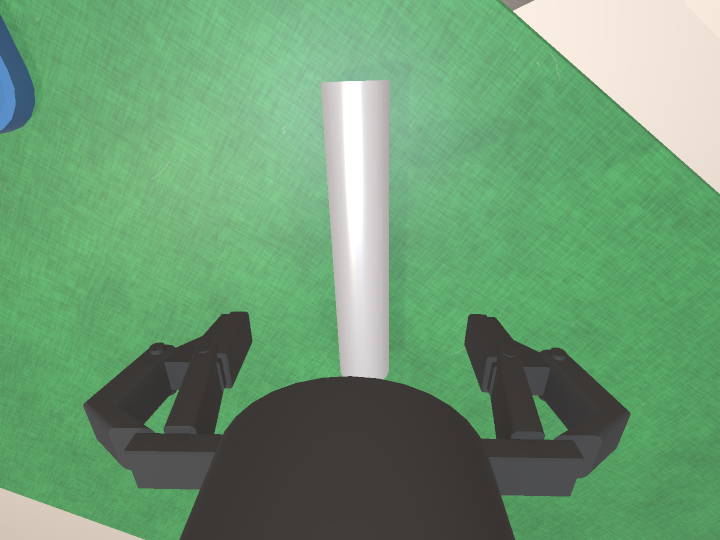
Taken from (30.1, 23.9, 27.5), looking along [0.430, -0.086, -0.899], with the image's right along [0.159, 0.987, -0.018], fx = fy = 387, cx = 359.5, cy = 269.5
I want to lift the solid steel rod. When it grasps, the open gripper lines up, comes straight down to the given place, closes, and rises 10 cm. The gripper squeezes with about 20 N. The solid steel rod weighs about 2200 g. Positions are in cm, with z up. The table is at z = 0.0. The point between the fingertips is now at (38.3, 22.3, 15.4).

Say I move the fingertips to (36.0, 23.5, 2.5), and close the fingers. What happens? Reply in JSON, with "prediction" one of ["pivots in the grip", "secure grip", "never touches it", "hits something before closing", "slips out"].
{"prediction": "slips out"}
